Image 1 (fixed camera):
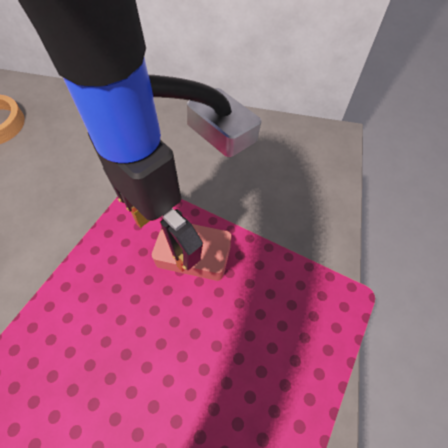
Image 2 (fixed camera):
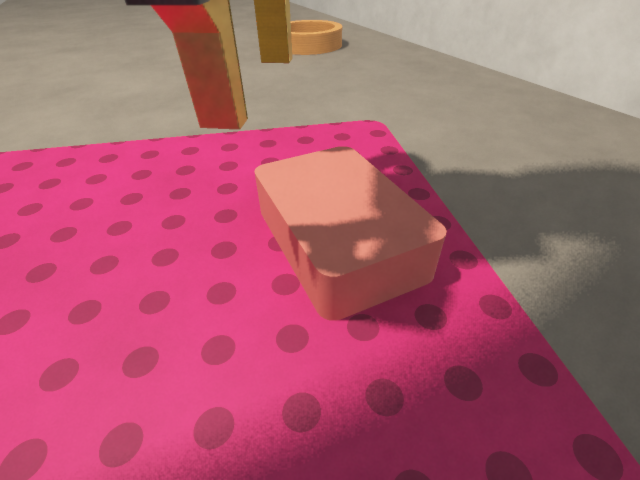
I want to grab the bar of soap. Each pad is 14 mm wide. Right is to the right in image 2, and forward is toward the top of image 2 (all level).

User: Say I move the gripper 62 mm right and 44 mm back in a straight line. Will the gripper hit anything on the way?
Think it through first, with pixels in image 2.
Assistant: Path of the gripper's tip: [255, 85] to [433, 127]
Height above the table: 77 mm to 77 mm
Nothing is in the way.
Answer: No.
